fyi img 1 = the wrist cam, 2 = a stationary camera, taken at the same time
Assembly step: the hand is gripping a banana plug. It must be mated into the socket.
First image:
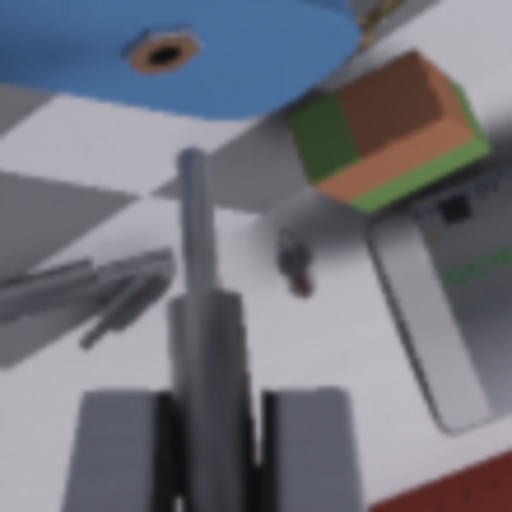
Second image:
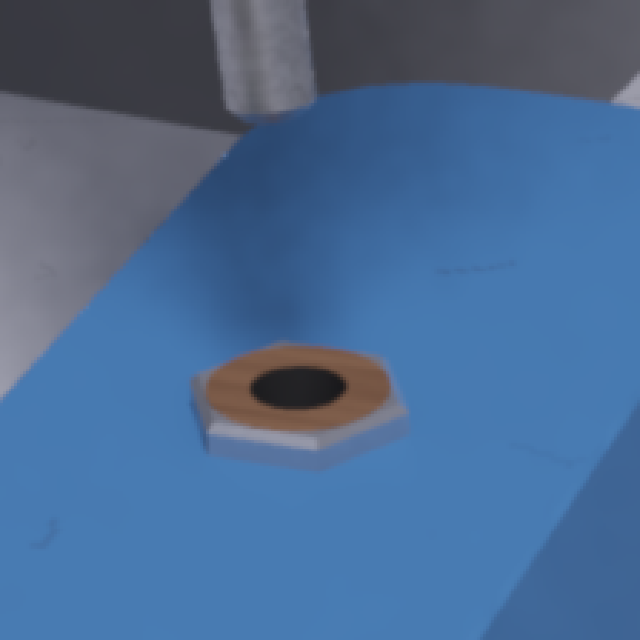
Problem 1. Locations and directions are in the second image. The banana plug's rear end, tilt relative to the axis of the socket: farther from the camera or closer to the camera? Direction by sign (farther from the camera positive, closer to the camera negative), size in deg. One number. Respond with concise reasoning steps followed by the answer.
If it were straight, the banana plug would be seen about 66° from end-on
It's seen about 75° from end-on
Its rear end leans 75 - 66 = 9° farther from the camera, so its tip points closer to the camera
=> 9
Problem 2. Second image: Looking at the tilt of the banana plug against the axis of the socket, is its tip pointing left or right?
Right
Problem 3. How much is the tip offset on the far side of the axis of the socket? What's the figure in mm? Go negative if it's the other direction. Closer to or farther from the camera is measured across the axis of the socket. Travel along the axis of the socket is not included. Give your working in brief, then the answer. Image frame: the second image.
The second image: tip at (273, 114), socket at (298, 388)
The first image: tip at (191, 152), socket at (164, 55)
Let g be the gap along the axis, d the offset away from the second image's camera, and s the offset to the right in the second image
s ≈ -0.5 mm
In the second image it looks 11.9 mm out along the axis: 0.89 g + 0.46 d = 11.9
In the first image it looks -0.1 mm across the axis (right is positive): -0.89 d + 0.46 s = -0.1
Solving: g = 13.4 mm, d = -0.1 mm
=> -0.1
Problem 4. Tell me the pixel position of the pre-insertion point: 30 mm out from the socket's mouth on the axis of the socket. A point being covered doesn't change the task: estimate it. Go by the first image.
(230, 280)
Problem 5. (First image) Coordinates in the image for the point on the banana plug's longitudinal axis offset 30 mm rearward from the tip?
(213, 414)
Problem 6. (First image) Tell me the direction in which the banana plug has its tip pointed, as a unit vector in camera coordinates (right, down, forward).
[-0.12, -0.85, 0.51]
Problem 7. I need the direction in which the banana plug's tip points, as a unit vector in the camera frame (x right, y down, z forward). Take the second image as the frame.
[0.10, 0.89, 0.44]
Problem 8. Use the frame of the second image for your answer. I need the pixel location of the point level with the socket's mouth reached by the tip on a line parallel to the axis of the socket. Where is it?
(286, 390)
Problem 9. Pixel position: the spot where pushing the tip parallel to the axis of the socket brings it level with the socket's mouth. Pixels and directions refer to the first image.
(163, 58)
